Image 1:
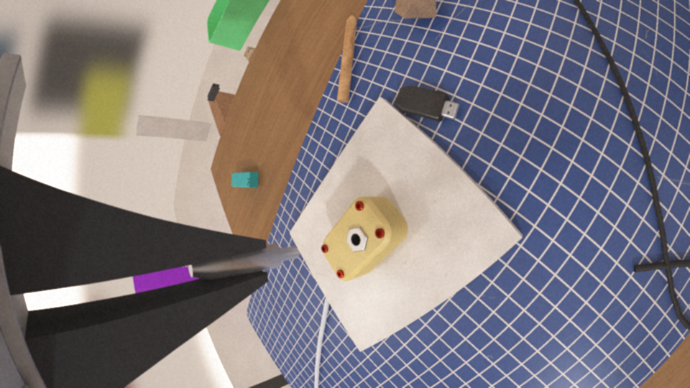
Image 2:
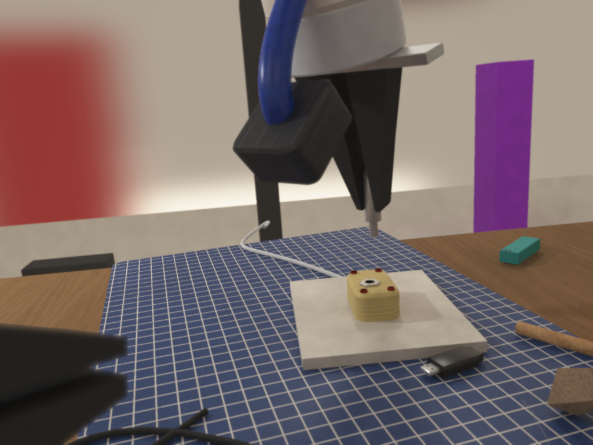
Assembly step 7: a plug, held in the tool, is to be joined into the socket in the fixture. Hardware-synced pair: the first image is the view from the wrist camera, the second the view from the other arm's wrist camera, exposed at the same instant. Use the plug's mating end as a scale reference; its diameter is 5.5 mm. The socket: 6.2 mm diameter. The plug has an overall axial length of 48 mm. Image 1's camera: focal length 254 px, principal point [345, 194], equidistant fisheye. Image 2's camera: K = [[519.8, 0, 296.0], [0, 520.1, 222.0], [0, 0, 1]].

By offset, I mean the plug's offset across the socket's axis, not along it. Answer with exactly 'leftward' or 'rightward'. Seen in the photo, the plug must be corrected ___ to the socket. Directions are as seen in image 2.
leftward

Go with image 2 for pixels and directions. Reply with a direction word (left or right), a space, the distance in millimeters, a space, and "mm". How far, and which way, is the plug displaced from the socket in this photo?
right 3.6 mm

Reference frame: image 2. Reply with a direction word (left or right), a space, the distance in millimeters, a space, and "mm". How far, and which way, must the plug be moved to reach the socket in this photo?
left 3.6 mm

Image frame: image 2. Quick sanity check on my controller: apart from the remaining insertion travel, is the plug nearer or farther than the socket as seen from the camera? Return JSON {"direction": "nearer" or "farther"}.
{"direction": "farther"}

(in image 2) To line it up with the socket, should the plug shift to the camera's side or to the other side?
the camera's side

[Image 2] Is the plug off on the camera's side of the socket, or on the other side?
the other side
